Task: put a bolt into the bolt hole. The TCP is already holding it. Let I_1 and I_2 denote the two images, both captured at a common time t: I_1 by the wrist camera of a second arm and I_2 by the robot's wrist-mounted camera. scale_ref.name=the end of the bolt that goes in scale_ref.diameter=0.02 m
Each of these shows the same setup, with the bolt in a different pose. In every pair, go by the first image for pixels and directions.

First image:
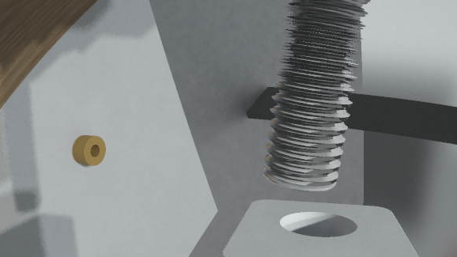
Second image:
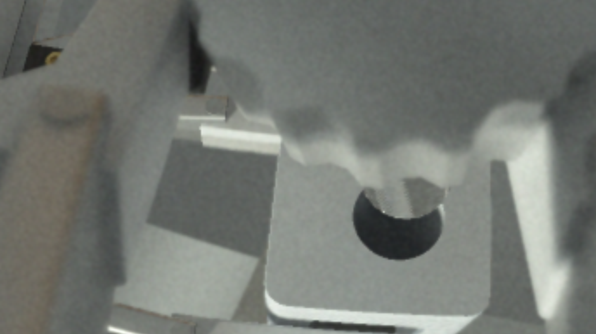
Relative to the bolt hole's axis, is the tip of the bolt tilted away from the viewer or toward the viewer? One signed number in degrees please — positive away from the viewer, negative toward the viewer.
7

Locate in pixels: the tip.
[299, 178]

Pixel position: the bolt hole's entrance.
[318, 223]

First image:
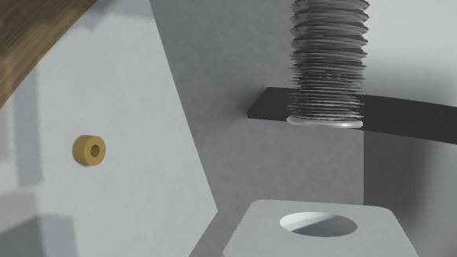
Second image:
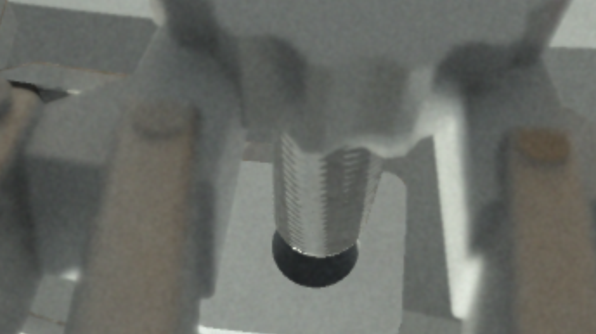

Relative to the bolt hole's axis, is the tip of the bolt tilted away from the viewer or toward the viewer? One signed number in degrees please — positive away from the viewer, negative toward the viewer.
0

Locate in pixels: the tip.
[324, 124]

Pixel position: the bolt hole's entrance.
[318, 223]

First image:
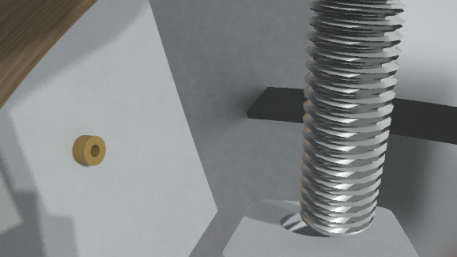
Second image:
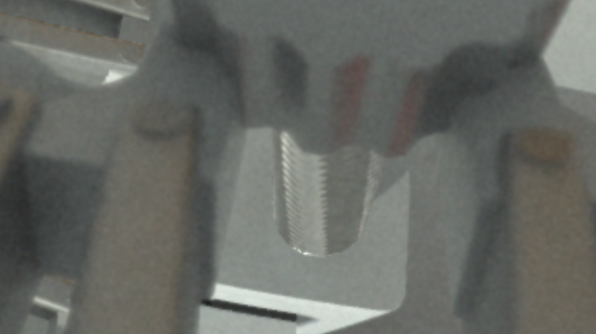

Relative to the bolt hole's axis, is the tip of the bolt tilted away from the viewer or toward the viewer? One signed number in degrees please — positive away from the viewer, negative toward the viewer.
21

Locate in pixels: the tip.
[336, 214]

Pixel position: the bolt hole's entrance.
[318, 223]

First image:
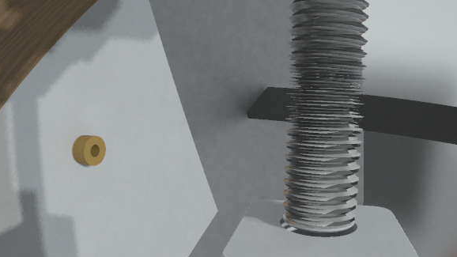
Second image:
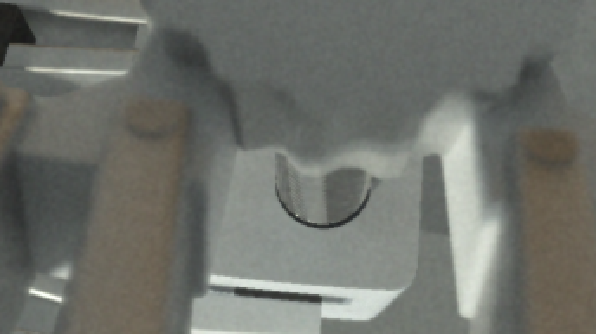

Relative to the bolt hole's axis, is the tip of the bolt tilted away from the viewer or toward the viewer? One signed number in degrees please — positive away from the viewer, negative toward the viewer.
0

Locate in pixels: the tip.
[318, 221]

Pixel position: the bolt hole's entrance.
[318, 223]

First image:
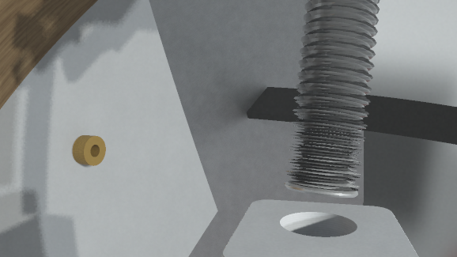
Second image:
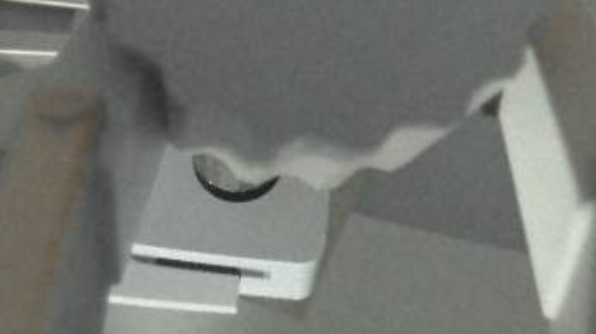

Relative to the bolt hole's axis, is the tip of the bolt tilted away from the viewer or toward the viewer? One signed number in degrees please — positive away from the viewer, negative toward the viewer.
-8

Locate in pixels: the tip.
[321, 191]

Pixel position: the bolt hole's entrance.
[318, 223]
